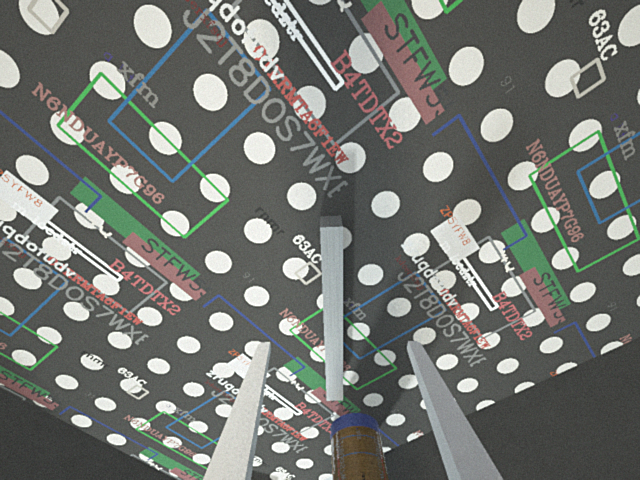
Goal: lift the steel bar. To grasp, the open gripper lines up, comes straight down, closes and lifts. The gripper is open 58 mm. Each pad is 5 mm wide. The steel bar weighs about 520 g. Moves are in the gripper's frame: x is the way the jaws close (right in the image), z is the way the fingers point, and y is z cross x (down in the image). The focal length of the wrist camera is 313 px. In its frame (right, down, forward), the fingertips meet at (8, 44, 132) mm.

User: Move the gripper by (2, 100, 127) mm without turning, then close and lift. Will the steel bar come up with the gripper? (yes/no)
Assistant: yes

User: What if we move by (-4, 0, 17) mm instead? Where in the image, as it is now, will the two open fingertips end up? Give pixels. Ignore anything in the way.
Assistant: (266, 318) and (389, 317)

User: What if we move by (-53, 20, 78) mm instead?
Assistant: (207, 280) and (294, 279)

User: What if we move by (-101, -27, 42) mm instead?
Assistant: (74, 243) and (191, 243)

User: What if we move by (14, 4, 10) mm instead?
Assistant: (303, 334) and (430, 333)
